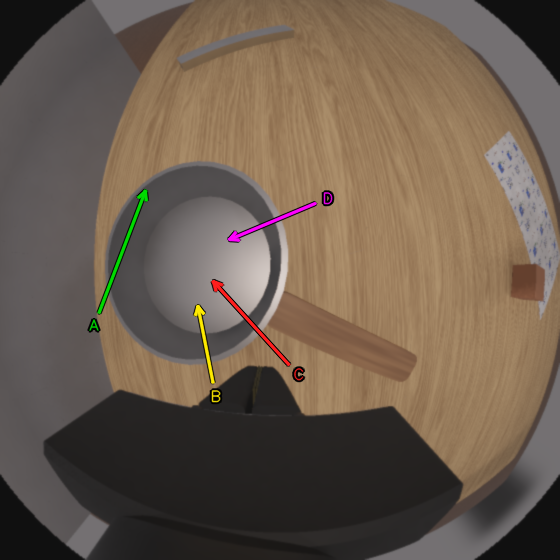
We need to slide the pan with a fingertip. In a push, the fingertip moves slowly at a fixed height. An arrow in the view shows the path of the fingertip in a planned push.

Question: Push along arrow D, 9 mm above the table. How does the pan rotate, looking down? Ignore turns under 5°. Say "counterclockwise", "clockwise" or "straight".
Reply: counterclockwise
